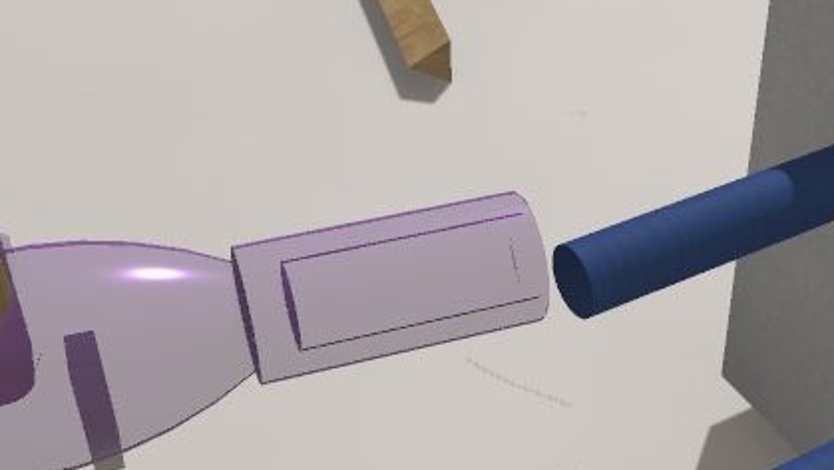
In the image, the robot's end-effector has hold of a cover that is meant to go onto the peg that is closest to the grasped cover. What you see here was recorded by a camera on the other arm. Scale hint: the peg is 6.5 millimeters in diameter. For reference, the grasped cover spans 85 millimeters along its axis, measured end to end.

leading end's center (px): x=528, y=255
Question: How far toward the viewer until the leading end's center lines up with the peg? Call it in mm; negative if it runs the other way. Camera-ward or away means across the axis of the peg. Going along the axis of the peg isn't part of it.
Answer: -0.6
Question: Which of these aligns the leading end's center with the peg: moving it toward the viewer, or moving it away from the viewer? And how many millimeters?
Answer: 0.6 mm away
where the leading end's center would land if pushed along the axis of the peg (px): x=561, y=243
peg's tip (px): x=572, y=281
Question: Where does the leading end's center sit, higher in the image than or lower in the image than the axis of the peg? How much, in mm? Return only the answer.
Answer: 3.3 mm higher
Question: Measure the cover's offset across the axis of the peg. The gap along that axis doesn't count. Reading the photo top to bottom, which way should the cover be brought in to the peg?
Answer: Toward the bottom
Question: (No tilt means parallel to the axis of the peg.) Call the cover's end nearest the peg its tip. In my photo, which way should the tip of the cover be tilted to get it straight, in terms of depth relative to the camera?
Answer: Away from the camera
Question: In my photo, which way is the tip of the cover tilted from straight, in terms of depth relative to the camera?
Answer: Toward the camera
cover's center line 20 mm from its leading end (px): x=279, y=308
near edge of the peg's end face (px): x=588, y=276
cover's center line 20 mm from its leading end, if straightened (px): x=295, y=340
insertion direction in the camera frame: [0.84, -0.31, 0.44]
